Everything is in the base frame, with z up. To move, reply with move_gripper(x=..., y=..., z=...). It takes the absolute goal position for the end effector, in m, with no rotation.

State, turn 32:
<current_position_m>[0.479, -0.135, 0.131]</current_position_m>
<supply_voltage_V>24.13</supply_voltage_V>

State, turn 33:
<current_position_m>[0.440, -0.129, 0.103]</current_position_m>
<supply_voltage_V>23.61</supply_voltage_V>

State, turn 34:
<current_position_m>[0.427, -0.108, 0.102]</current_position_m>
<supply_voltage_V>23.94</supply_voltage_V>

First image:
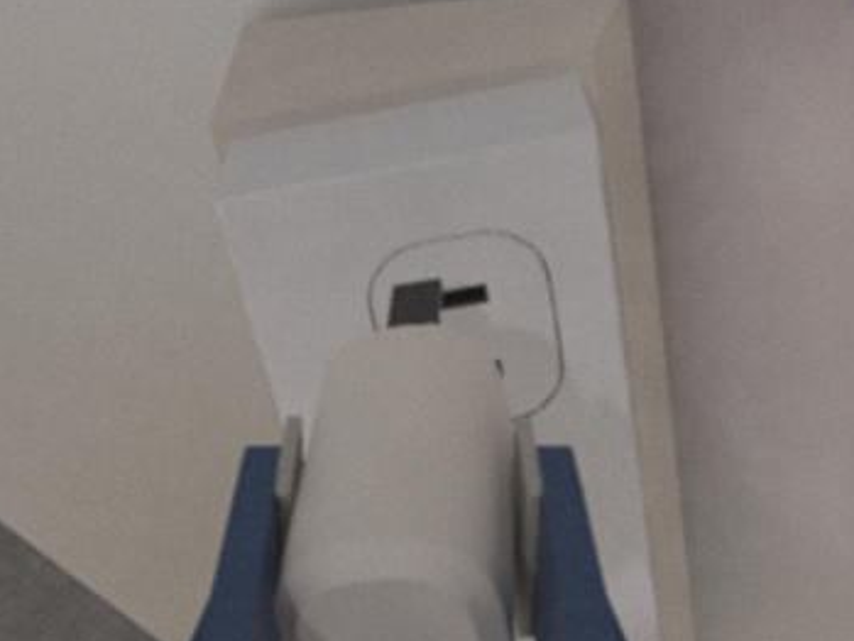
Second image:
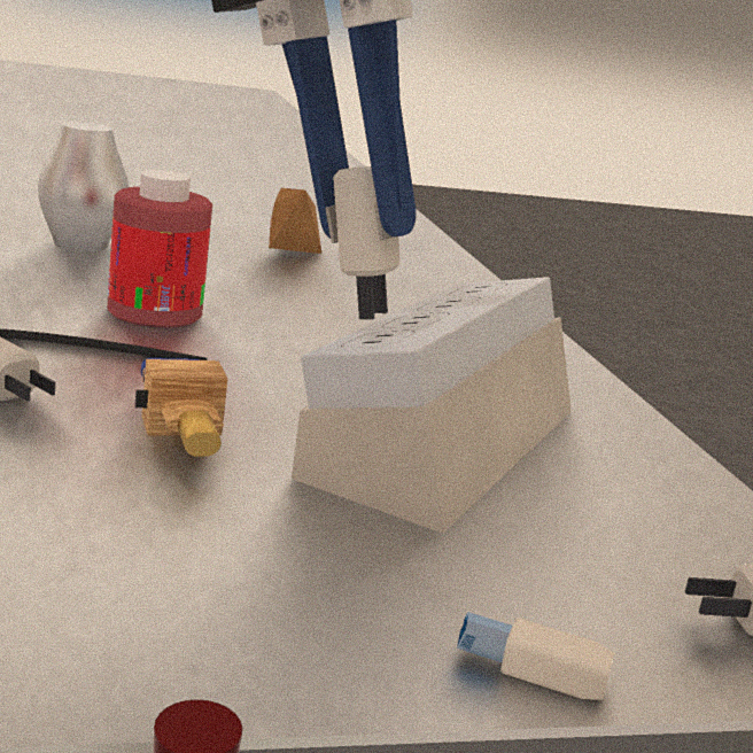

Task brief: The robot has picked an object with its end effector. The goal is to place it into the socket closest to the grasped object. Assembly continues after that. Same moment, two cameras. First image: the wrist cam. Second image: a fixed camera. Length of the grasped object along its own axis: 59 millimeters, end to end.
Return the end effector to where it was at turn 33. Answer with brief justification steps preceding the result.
Now at [0.427, -0.108, 0.102]
Move by [0.013, -0.021, 0.001]
x: 0.427 + 0.013 = 0.440
y: -0.108 - 0.021 = -0.129
z: 0.102 + 0.001 = 0.103
Answer: move_gripper(x=0.440, y=-0.129, z=0.103)
